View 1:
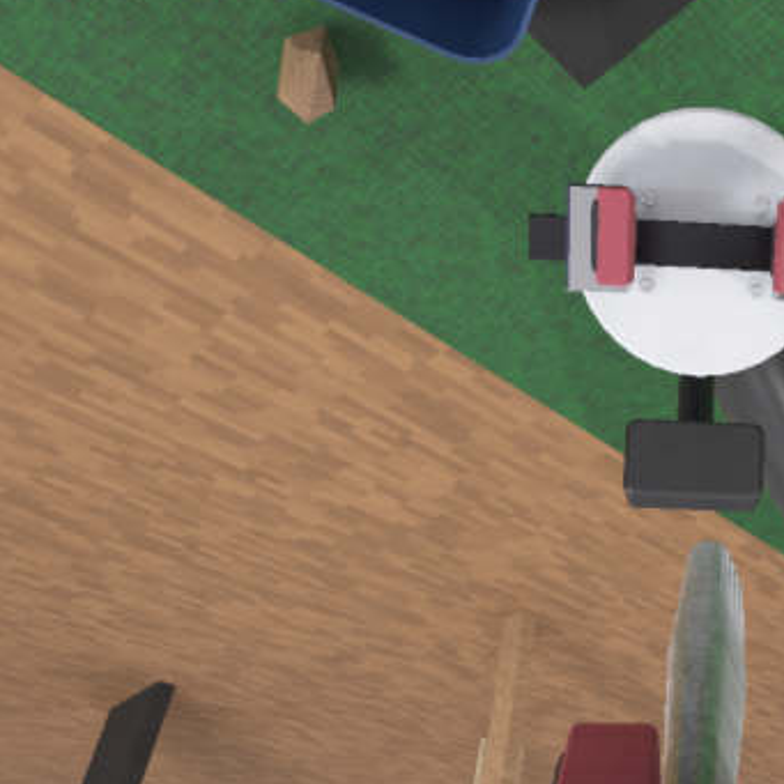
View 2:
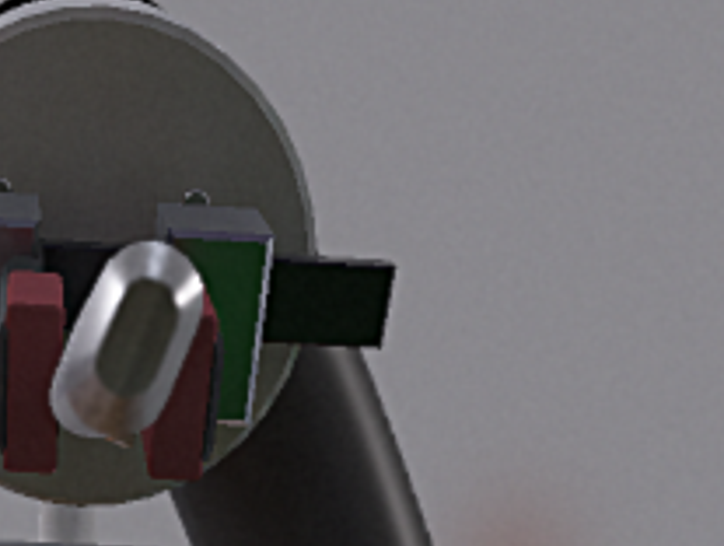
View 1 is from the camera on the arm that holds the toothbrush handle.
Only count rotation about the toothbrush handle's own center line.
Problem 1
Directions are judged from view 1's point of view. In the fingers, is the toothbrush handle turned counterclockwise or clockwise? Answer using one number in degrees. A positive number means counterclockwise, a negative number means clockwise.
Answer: 20.7
